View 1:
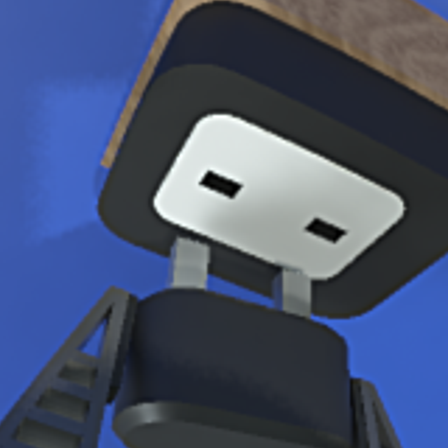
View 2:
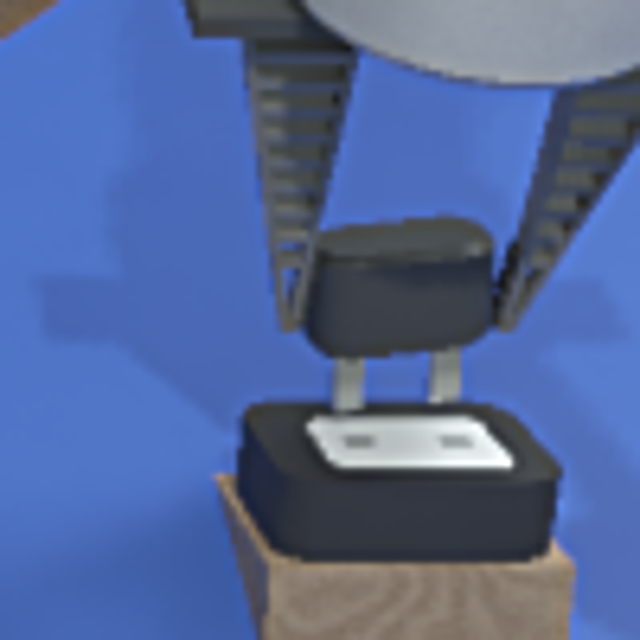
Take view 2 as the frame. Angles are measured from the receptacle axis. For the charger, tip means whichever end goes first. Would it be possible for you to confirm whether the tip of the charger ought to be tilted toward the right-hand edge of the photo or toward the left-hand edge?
It ought to be tilted toward the left-hand edge.
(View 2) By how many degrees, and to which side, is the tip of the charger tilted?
5.1° to the right
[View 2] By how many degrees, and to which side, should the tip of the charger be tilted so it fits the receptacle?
5.1° to the left
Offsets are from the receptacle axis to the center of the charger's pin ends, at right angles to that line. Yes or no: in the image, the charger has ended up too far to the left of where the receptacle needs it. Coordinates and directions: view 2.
Yes
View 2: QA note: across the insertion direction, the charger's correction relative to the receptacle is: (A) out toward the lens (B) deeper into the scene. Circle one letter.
A
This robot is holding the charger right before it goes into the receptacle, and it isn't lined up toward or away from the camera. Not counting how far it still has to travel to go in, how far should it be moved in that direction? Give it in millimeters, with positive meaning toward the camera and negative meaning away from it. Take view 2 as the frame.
+12.2 mm
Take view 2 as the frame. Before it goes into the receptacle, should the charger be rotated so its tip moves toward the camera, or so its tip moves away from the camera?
It should be rotated so its tip moves toward the camera.
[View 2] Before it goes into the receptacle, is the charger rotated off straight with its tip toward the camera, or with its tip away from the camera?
It's rotated with its tip away from the camera.
